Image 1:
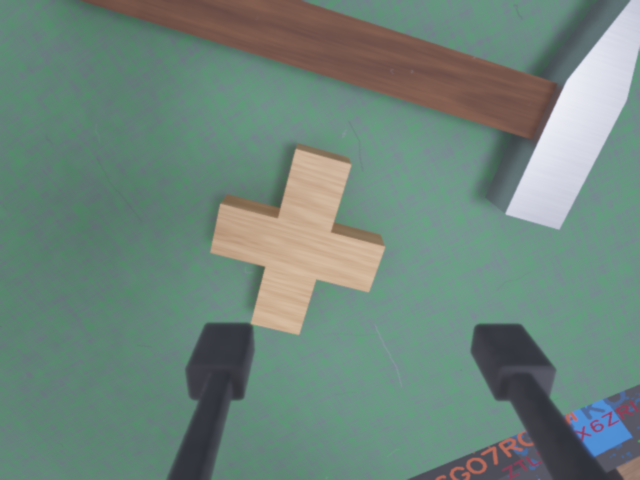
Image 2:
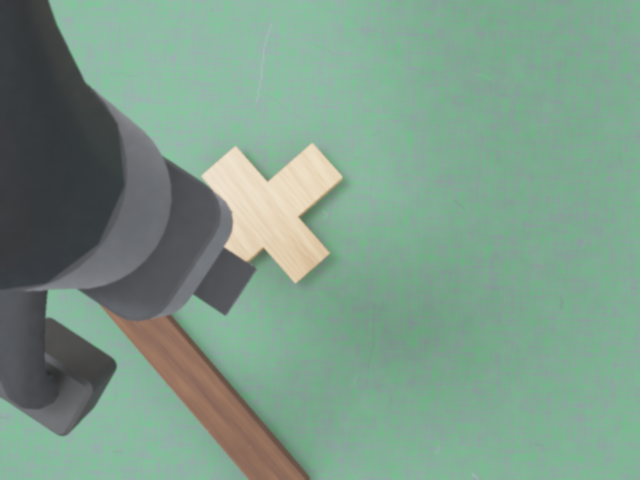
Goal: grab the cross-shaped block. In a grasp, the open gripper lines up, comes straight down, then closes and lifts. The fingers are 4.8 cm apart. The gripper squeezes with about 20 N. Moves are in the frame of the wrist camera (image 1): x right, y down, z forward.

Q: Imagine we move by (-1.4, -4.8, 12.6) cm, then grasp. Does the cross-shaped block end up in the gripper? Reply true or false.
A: true

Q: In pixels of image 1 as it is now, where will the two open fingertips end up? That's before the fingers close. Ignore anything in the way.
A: (262, 187) and (357, 187)

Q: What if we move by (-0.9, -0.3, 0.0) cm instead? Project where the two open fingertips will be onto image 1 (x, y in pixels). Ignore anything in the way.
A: (214, 322) and (431, 323)

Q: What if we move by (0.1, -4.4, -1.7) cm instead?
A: (247, 118) and (509, 119)
